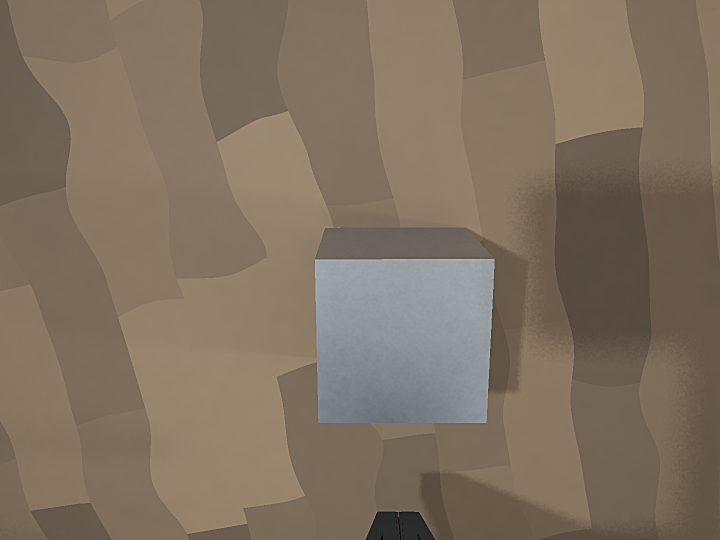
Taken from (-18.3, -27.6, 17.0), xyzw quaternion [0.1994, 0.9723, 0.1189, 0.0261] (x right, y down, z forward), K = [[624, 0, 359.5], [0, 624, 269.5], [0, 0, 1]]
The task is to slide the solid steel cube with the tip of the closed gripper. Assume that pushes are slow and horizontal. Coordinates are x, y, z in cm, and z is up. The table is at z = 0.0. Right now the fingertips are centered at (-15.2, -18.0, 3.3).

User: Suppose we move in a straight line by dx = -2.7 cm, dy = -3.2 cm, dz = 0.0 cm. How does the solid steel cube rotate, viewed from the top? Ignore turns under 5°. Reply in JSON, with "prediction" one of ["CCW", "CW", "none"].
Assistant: {"prediction": "CCW"}

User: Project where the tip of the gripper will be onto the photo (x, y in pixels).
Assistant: (452, 378)

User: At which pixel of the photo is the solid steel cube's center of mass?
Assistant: (398, 316)
